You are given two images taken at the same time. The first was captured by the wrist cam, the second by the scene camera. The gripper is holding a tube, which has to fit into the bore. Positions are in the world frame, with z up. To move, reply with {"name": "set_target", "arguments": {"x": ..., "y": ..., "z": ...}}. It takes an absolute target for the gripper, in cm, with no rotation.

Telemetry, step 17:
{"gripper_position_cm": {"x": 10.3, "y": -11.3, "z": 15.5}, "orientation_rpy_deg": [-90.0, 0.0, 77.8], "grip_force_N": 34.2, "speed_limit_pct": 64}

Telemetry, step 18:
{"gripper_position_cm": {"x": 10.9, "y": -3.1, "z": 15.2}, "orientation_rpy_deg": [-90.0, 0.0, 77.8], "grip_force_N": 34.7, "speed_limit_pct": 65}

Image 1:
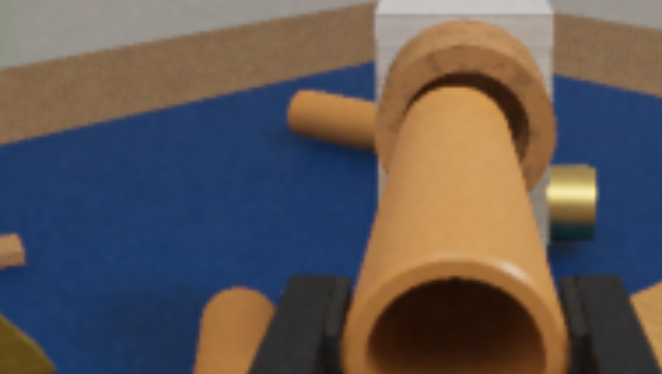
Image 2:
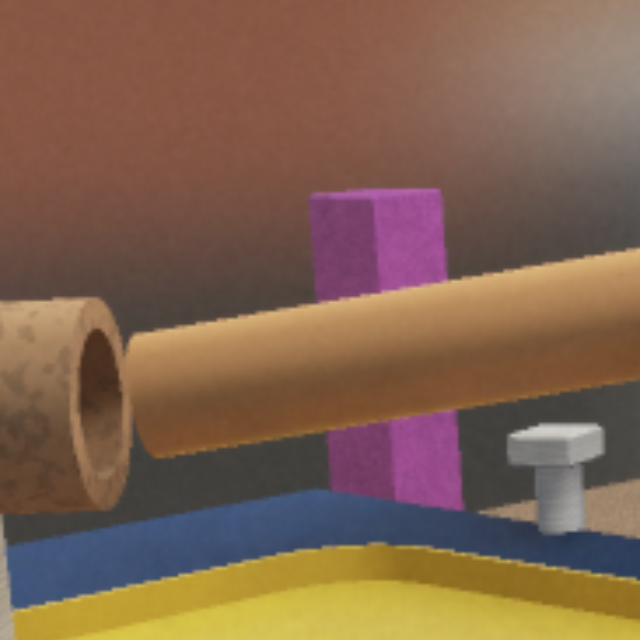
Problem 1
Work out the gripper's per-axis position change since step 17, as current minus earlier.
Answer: {"x": 0.6, "y": 8.2, "z": -0.3}
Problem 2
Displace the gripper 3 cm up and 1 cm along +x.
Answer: {"name": "set_target", "arguments": {"x": 11.9, "y": -3.1, "z": 18.2}}
